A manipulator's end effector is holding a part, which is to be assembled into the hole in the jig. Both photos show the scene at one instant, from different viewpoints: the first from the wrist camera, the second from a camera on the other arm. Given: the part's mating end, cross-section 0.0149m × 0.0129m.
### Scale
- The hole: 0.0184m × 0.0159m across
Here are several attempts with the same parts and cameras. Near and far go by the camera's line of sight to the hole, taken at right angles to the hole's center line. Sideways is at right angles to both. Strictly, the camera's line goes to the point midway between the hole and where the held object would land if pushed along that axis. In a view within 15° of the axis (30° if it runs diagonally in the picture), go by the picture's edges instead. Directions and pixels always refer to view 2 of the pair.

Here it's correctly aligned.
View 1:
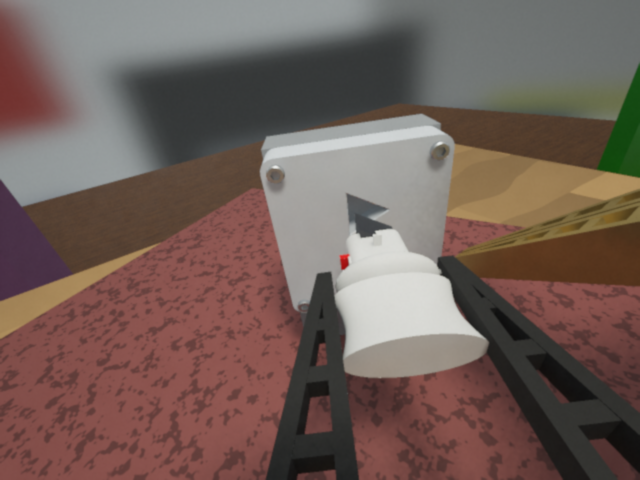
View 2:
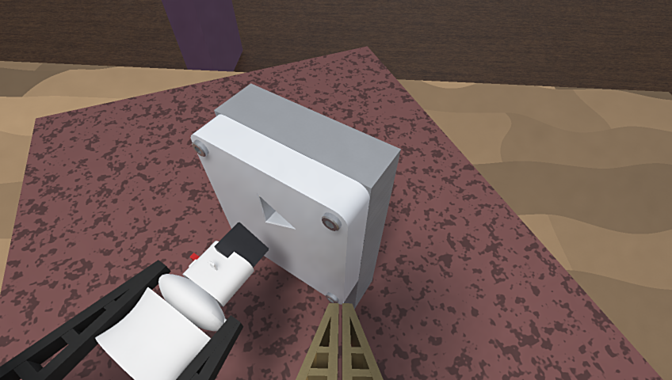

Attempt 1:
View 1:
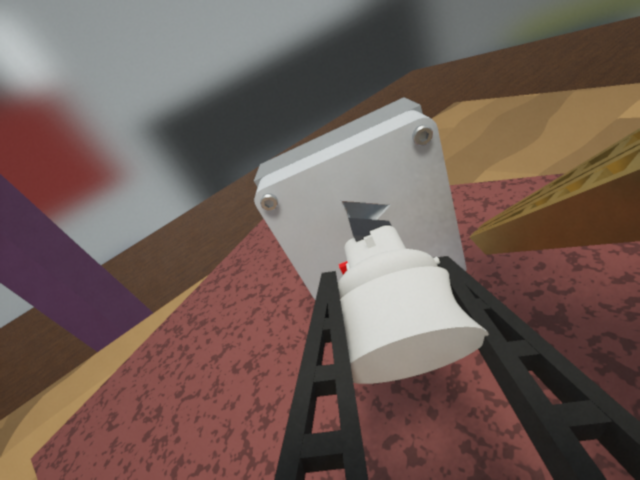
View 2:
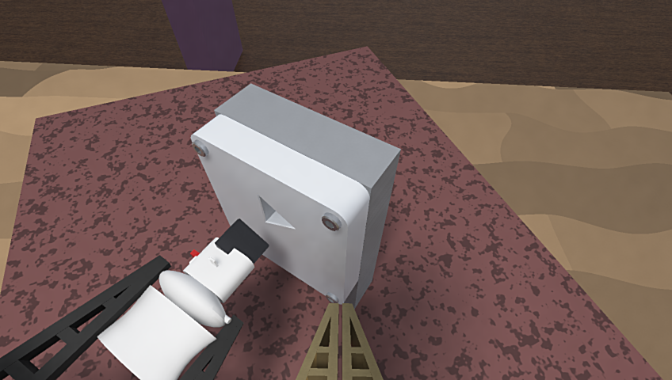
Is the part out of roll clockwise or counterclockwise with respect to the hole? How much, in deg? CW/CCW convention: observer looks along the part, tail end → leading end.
0 deg
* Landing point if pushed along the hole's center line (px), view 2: (271, 213)

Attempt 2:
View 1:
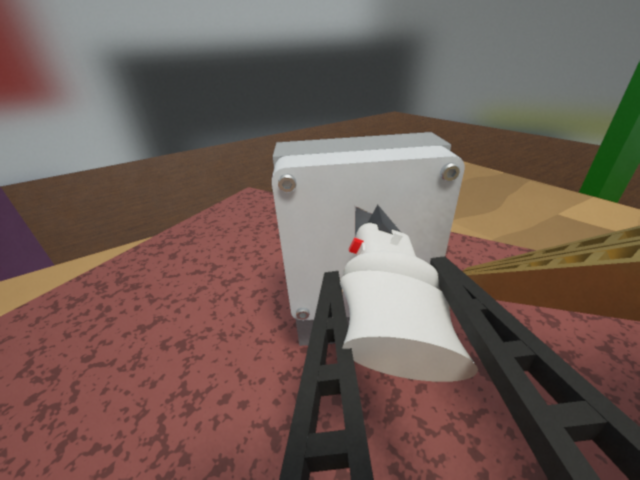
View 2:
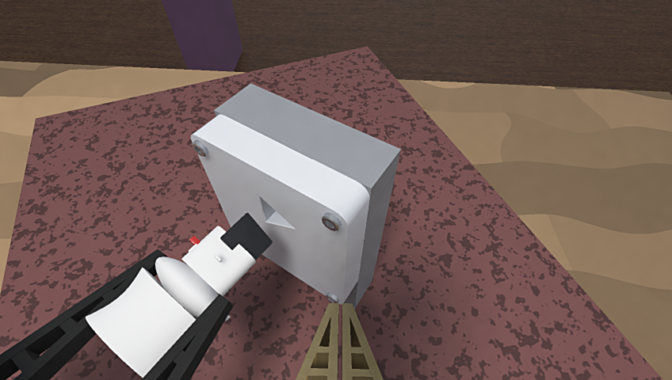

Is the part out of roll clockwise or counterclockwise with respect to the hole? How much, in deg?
Clockwise, 22 deg

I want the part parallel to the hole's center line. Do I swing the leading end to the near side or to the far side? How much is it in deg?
Far side, 6 deg
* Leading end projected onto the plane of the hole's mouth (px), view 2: (273, 207)

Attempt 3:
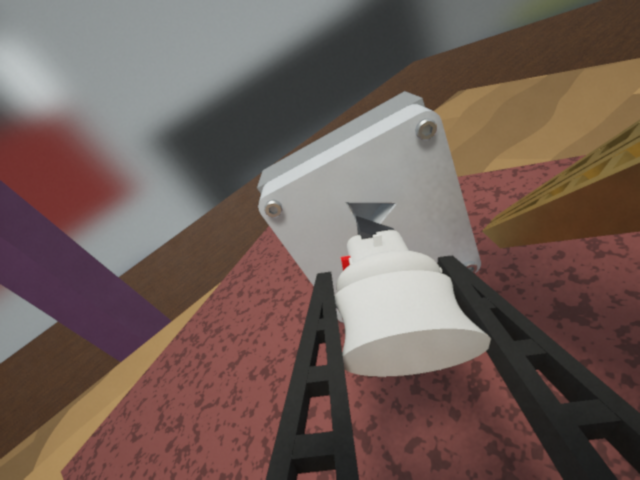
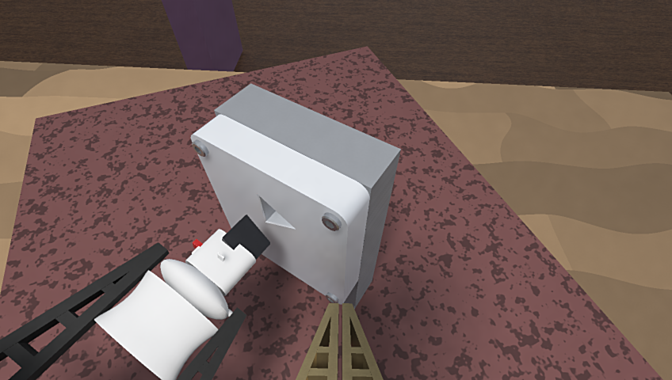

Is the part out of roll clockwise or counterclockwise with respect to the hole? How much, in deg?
Clockwise, 18 deg

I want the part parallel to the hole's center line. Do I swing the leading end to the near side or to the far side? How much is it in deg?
Near side, 2 deg
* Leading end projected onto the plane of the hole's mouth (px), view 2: (268, 213)

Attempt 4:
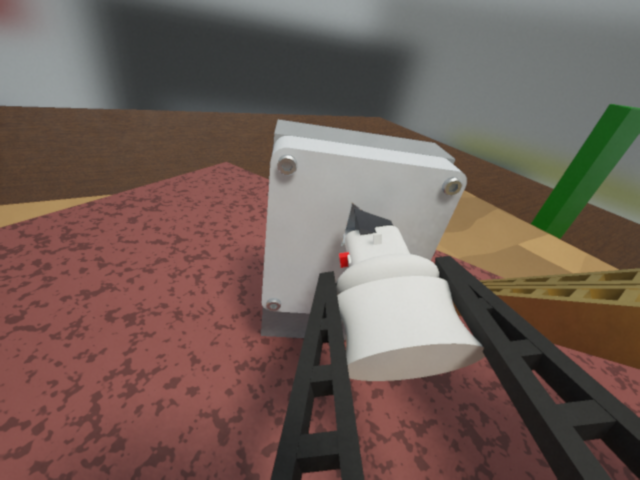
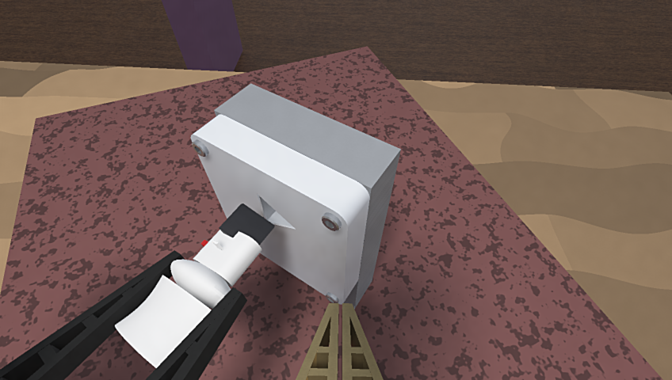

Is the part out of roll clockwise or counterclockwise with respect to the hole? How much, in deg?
Counterclockwise, 16 deg

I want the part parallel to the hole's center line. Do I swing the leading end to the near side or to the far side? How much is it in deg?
Far side, 2 deg
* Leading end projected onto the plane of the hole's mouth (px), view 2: (270, 207)
